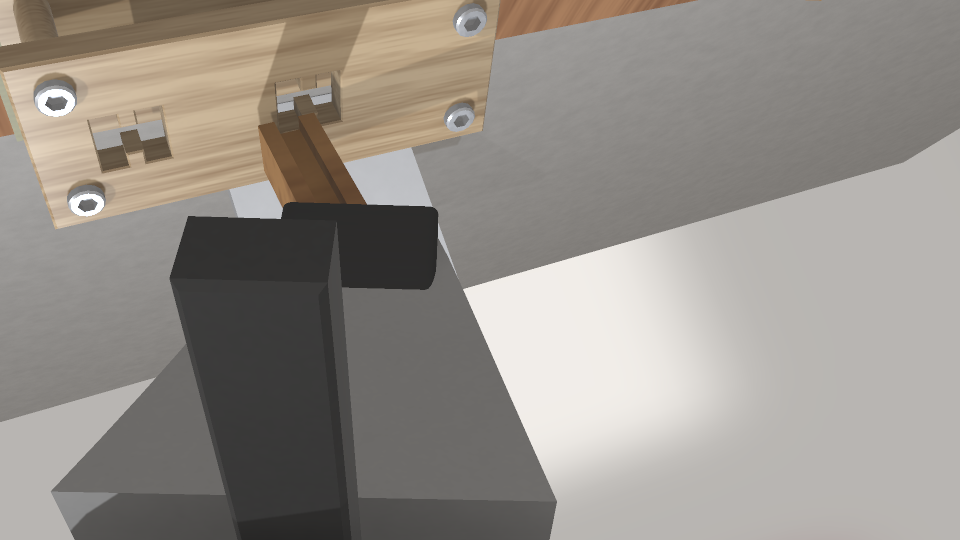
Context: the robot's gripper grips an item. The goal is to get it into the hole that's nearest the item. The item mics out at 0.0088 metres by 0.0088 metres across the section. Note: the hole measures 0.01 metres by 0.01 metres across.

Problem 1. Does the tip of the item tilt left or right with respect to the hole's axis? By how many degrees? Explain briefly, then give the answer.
Tip at (288, 141)
10 mm back along its center line: (309, 180)
If it were straight, that would be at (308, 185)
The difference has a component of 2.9 px right
At about 6.76 px/mm, that's 2.9 / 6.76 = 0.4 mm
Its back end leans asin(0.4 / 10) = 2° that way, so its tip points left
=> 2° left
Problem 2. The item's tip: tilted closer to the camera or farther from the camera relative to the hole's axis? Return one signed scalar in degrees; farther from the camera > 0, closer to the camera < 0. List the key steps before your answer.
Tip at (288, 141)
10 mm back along its center line: (309, 180)
If it were straight, that would be at (308, 185)
The difference has a component of 4.0 px closer to the camera
At about 4.58 px/mm, that's 4.0 / 4.58 = 0.9 mm
Its back end leans asin(0.9 / 10) = 5° that way, so its tip points farther from the camera
=> 5
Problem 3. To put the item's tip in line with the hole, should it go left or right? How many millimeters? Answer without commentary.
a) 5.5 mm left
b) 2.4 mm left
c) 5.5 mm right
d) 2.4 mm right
c
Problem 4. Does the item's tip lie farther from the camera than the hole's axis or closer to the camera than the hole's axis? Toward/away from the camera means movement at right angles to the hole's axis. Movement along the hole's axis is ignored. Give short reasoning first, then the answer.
Tip at (288, 141), hole at (309, 103)
Gap along the axis ≈ 2.3 mm
Pushed straight in, it lands at (284, 132)
Its miss has a component of 16.4 px farther from the camera
Scale that way ≈ 4.76 px/mm
Offset = 16.4 / 4.76 = 3.4 mm
=> farther
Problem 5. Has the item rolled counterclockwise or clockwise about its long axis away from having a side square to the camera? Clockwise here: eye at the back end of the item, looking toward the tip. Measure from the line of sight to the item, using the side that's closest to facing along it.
clockwise
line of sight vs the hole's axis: 43°
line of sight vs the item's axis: 40°
